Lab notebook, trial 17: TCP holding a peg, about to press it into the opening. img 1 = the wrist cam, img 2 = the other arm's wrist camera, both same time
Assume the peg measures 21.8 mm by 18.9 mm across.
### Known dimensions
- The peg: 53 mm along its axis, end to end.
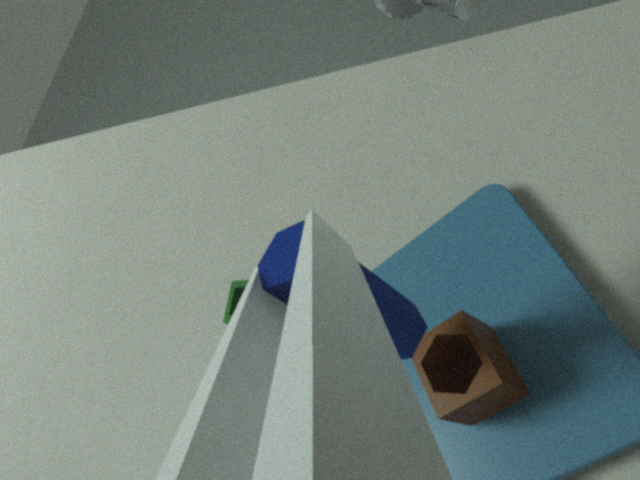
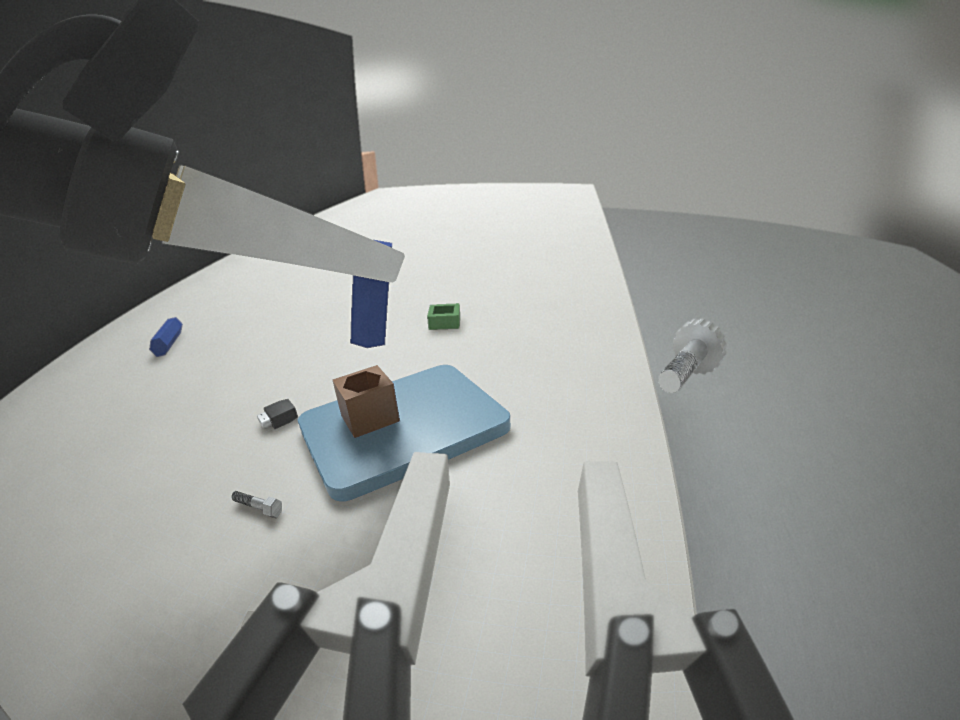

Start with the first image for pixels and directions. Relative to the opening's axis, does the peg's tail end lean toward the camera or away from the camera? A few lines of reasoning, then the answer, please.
Leading end at (399, 333)
50 mm back along its center line: (291, 260)
If it were straight, that would be at (295, 289)
The difference has a component of 17.8 px away from the camera
At about 2.51 px/mm, that's 17.8 / 2.51 = 7.1 mm
Its tail end leans asin(7.1 / 50) = 8° that way, so its leading end points toward the camera
Final answer: away
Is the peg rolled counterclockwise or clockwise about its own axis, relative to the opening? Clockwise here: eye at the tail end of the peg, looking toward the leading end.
counterclockwise
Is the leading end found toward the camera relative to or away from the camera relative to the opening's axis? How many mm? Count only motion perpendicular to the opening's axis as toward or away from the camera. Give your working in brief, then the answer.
The first image: leading end at (399, 333), opening at (450, 363)
The second image: leading end at (368, 340), opening at (362, 381)
Let g be the gap along the axis, d the offset away from the first image's camera, and s the offset downward in the first image
s ≈ -3.0 mm
In the first image it looks 17.9 mm out along the axis: 0.47 g + 0.88 d + 0.02 s = 17.9
In the second image it looks 21.1 mm out along the axis: 0.87 g + 0.4 d + 0.3 s = 21.1
Solving: g = 21.1 mm, d = 9.2 mm
Final answer: 9.2 mm away
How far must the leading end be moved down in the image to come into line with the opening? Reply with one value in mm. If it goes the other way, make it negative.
+3.0
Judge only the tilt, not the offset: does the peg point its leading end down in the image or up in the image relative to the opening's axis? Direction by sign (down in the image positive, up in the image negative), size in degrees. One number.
+8
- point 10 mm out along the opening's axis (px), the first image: (435, 357)
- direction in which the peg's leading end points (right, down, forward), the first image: [0.68, 0.49, 0.54]
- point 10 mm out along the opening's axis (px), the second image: (358, 365)
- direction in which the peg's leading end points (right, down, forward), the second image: [-0.13, 0.91, 0.39]
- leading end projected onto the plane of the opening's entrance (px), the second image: (374, 374)
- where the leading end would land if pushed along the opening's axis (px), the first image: (431, 346)
